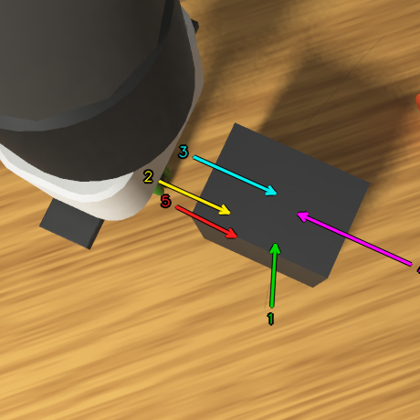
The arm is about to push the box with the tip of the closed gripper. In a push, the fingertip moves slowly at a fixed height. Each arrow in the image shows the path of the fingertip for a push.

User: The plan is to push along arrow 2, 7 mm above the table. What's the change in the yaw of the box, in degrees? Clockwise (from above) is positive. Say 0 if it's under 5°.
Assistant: 0
